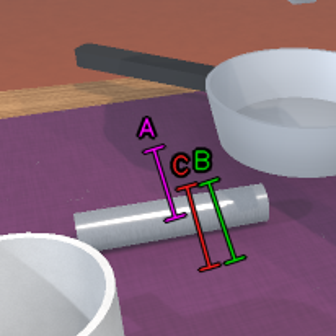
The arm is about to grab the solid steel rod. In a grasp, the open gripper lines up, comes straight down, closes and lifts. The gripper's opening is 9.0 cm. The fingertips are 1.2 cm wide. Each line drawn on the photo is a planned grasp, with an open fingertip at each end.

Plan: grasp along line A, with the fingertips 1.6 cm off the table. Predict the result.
A finger hits the solid steel rod on the way in.
